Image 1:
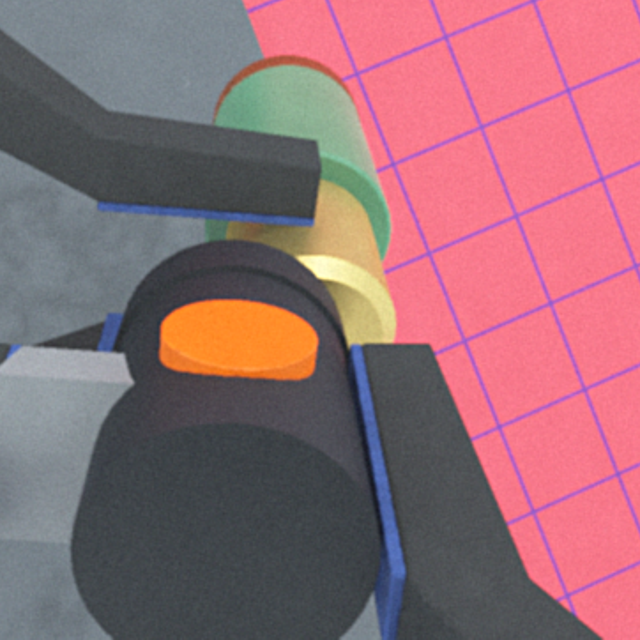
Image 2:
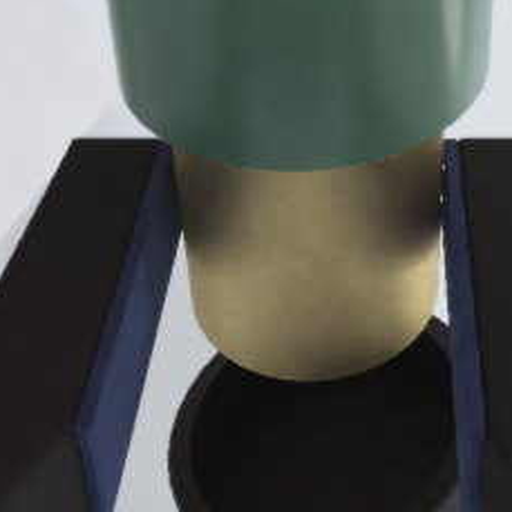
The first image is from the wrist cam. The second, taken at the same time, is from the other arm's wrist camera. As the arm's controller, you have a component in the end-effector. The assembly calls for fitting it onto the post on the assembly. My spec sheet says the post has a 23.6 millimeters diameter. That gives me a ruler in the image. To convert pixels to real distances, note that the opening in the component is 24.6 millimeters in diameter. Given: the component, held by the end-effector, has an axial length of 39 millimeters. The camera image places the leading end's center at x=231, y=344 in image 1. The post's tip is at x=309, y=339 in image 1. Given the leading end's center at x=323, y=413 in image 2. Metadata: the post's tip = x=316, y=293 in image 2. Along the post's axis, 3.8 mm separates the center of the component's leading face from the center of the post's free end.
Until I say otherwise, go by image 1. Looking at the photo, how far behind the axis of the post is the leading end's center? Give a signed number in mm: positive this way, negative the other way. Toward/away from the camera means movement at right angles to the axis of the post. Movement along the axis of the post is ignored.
-2.5
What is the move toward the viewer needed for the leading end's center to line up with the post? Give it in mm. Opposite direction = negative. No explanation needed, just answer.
-2.5
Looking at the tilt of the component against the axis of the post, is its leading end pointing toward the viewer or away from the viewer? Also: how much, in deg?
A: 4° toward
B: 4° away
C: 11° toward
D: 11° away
D
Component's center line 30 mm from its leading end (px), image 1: x=227, y=488
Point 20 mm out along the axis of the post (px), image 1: x=322, y=447
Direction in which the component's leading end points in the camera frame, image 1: [0.00, -0.30, 0.95]
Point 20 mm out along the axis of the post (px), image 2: x=322, y=429
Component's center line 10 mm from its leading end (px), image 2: x=346, y=483
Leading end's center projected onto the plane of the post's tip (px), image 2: x=322, y=384
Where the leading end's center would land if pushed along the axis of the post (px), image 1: x=232, y=326
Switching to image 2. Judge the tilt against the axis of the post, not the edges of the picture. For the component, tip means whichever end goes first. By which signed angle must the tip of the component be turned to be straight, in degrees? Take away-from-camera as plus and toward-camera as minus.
-2°
